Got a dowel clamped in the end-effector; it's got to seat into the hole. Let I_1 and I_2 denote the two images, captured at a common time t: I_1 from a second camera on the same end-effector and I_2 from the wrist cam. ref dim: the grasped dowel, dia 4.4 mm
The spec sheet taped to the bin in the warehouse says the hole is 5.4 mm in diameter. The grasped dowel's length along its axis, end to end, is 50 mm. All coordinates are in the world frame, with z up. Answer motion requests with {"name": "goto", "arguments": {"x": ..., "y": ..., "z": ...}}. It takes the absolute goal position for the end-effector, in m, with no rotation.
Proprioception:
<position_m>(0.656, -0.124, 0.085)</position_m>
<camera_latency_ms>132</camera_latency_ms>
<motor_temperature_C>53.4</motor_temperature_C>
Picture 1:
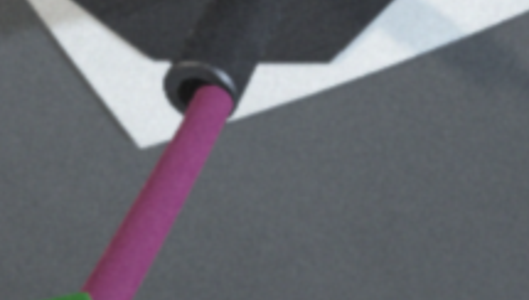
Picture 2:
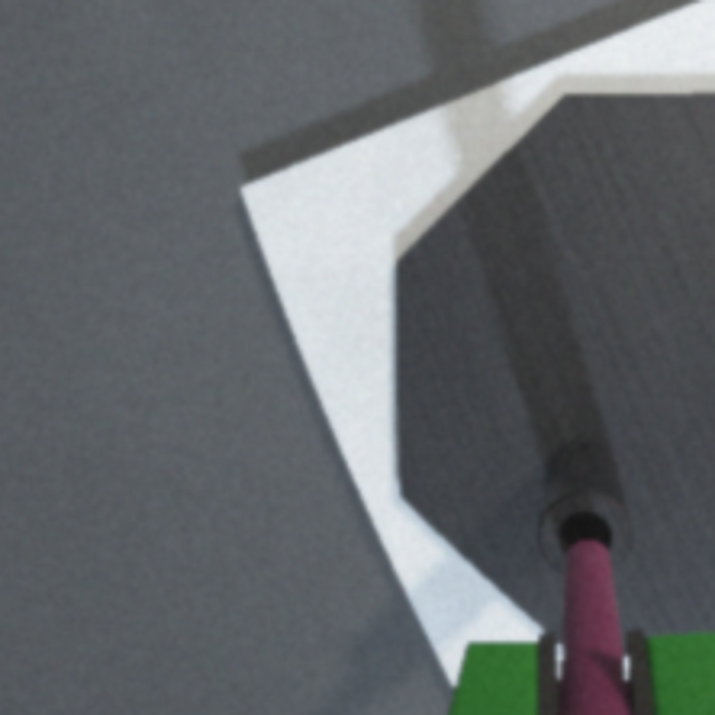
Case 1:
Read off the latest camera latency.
132 ms
